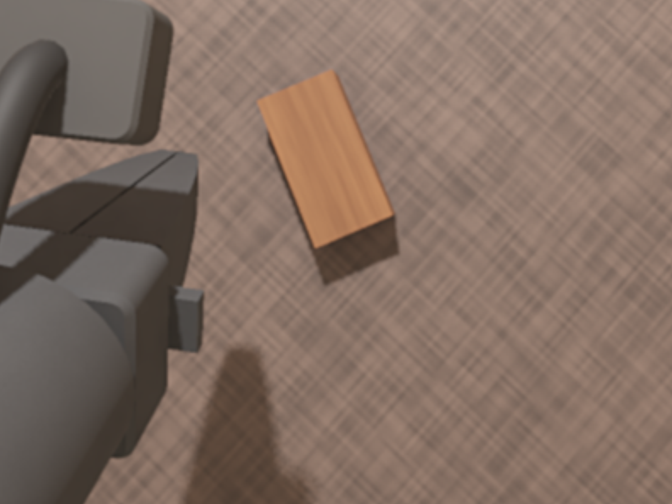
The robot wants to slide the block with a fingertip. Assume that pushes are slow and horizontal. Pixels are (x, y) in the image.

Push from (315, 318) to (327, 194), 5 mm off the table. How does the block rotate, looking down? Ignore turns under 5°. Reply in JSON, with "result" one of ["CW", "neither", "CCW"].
{"result": "neither"}
